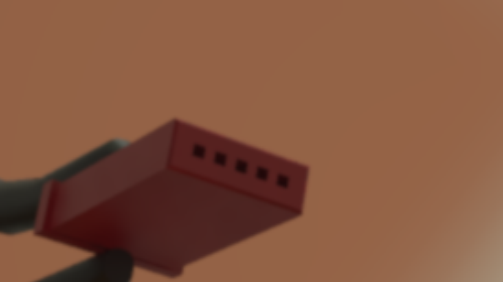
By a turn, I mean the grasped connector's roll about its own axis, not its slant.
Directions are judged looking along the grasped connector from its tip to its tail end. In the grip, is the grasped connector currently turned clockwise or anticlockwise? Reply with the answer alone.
Clockwise
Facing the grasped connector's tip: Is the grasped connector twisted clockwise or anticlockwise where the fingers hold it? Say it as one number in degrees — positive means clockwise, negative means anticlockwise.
5.2
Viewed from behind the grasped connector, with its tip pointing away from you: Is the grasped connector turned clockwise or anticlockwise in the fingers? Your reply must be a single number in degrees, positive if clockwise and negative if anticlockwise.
-5.2
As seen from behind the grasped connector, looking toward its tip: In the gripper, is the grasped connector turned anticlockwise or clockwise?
Anticlockwise
